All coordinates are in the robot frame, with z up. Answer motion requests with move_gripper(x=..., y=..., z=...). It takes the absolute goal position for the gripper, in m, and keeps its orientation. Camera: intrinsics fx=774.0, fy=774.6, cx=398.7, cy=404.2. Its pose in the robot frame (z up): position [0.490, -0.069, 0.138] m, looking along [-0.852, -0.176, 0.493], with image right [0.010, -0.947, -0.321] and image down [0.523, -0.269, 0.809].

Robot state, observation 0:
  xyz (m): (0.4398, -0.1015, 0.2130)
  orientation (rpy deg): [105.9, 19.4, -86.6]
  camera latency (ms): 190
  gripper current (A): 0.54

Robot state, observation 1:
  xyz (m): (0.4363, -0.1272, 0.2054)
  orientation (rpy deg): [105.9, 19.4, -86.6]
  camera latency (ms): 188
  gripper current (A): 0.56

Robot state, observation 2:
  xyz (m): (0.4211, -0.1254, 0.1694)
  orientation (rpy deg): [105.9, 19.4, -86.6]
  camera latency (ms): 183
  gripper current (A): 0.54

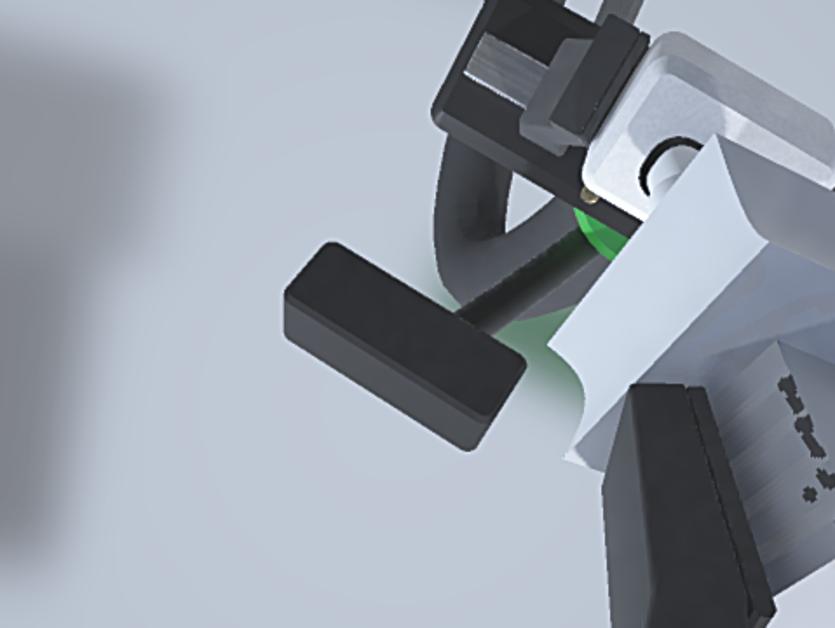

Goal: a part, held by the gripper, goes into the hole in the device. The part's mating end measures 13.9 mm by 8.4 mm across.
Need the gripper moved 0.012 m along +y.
move_gripper(x=0.4211, y=-0.1134, z=0.1694)
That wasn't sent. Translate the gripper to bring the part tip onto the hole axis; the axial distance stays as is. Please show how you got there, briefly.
Now at (0.4211, -0.1254, 0.1694)
Move by (-0.0001, -0.0009, 0.0015)
x: 0.4211 - 0.0001 = 0.4210
y: -0.1254 - 0.0009 = -0.1263
z: 0.1694 + 0.0015 = 0.1709
Answer: move_gripper(x=0.4210, y=-0.1263, z=0.1709)
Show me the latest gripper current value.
0.54 A
